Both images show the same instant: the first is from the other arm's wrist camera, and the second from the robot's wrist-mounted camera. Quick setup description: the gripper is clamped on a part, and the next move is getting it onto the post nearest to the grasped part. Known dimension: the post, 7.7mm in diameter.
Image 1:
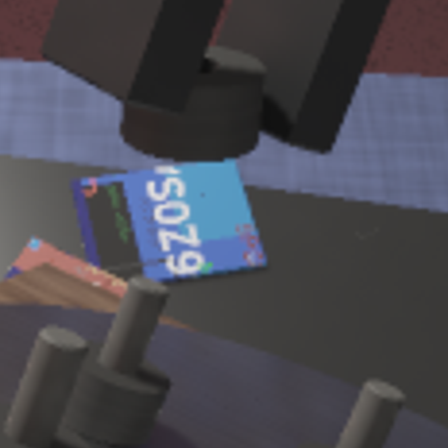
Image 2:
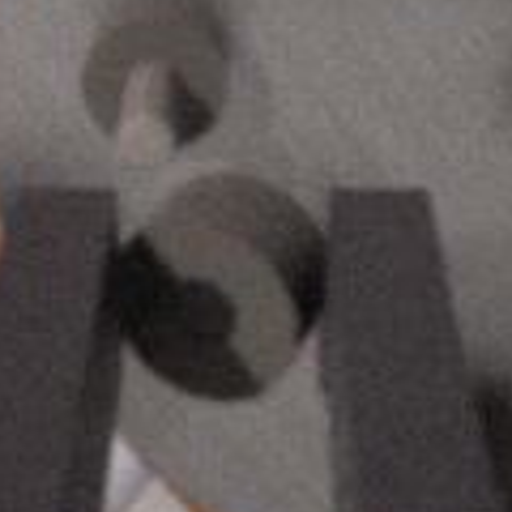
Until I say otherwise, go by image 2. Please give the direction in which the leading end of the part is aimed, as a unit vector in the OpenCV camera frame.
[0.37, -0.32, 0.88]
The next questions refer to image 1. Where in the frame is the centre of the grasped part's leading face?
(189, 137)
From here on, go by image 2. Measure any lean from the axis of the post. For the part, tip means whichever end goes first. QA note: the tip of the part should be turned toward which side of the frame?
Left
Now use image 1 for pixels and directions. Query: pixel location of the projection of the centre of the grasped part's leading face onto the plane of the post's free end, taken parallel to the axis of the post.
(116, 330)
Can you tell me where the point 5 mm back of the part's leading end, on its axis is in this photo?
(191, 106)
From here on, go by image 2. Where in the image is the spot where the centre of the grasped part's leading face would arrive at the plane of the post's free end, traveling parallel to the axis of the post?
(245, 116)
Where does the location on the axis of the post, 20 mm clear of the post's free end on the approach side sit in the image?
(133, 227)
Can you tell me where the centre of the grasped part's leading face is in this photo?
(243, 256)
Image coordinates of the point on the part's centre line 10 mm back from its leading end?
(206, 305)
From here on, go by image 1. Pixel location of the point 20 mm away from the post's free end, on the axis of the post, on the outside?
(111, 212)
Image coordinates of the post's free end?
(65, 336)
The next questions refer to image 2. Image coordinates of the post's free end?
(145, 145)
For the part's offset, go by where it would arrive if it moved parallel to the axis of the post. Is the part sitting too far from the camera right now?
No
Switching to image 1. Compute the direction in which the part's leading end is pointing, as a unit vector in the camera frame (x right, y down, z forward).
[-0.02, 0.89, 0.45]
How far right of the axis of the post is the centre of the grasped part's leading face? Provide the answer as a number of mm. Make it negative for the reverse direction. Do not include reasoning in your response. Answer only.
+6.8
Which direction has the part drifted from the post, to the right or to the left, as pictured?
It has drifted to the right.
